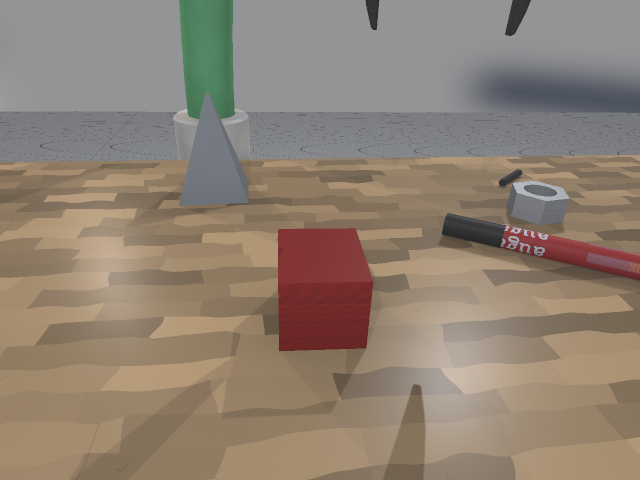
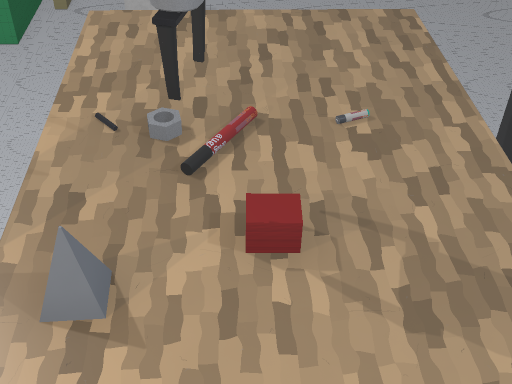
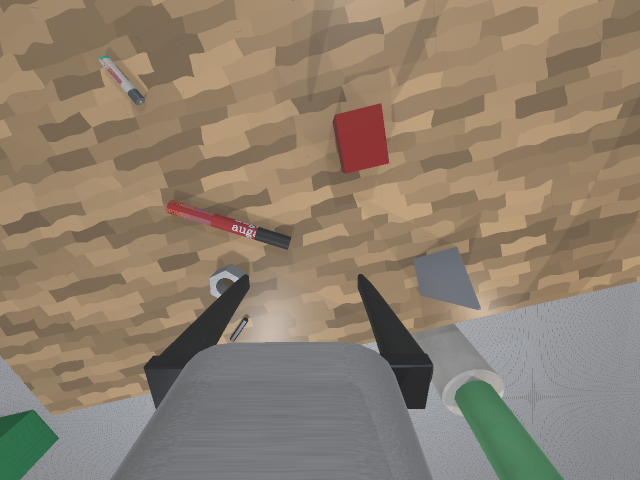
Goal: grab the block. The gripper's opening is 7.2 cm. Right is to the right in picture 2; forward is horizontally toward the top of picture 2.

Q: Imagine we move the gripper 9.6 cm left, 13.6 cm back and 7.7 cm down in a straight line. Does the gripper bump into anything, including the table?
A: Yes
